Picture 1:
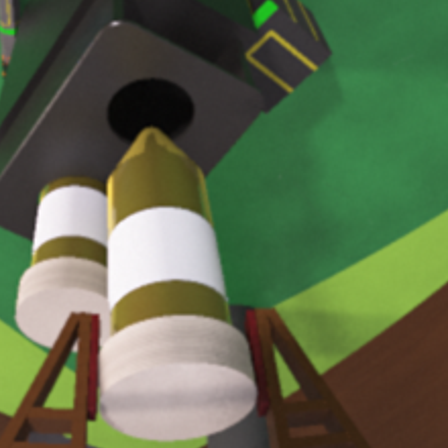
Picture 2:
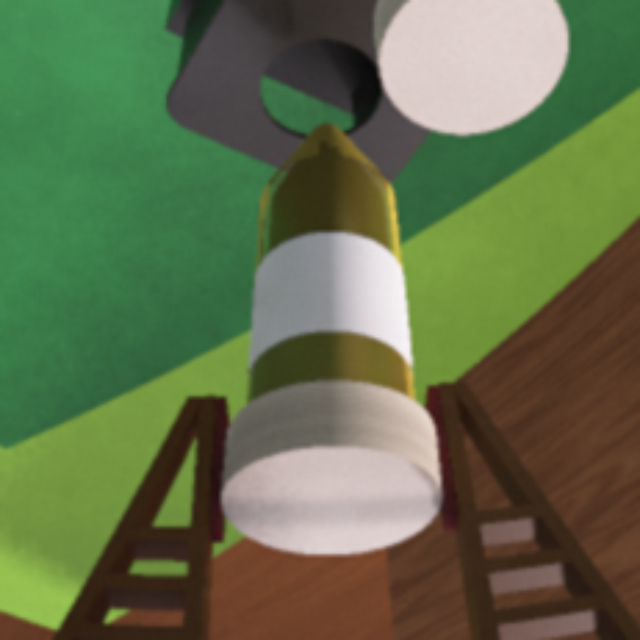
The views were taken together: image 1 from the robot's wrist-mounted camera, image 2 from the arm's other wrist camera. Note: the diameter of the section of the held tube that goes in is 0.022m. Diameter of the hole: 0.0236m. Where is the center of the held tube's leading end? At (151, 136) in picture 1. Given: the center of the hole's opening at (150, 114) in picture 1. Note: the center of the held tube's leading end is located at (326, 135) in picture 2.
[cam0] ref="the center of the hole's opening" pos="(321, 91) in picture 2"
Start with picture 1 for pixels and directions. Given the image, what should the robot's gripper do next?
Shift the held tube 0.0018 m away from the camera. Then slide it straight in.

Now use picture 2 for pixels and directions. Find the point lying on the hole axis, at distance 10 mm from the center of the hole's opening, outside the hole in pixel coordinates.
(323, 121)

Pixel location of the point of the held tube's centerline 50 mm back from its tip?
(329, 342)

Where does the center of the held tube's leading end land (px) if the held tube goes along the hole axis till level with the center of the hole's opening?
(323, 99)

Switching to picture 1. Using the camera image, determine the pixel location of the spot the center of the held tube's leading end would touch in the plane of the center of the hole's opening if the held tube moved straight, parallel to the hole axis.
(149, 109)
